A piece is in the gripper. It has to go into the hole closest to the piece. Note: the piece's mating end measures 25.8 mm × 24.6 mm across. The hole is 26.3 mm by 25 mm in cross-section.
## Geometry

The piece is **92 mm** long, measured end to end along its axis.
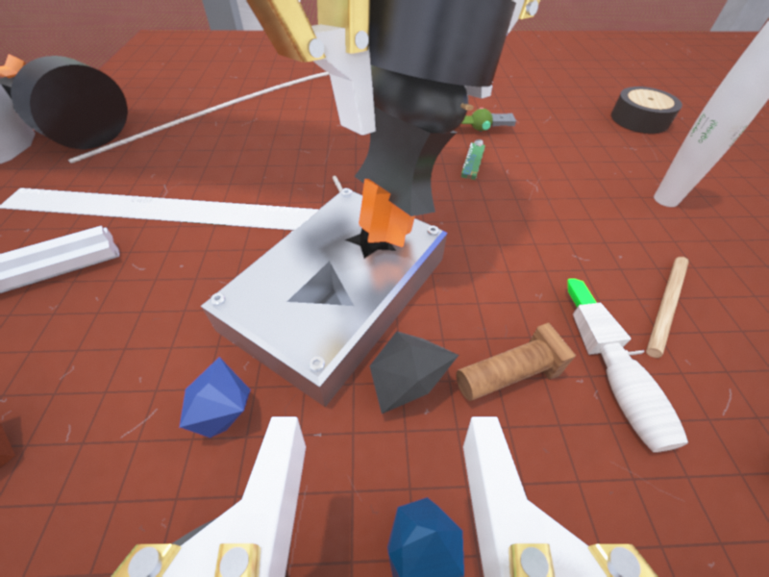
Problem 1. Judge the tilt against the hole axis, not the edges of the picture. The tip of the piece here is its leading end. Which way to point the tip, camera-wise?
Away from the camera.

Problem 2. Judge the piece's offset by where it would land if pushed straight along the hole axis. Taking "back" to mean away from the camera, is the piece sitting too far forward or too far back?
too far forward

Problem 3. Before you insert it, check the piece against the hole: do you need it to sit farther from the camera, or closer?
Farther

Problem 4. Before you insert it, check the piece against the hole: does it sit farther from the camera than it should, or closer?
Closer

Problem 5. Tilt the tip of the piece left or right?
Right

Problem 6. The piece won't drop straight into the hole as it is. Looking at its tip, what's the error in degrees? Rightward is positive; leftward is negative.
-9°

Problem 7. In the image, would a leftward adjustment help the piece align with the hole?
Yes

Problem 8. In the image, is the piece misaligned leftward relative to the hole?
No

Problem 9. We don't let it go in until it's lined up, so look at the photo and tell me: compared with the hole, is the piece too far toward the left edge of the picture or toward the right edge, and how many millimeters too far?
Toward the right edge, 5.9 mm

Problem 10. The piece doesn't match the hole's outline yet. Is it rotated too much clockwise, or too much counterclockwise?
It's rotated too much clockwise.

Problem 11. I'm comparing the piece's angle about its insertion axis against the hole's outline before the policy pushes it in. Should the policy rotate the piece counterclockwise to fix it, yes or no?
Yes.
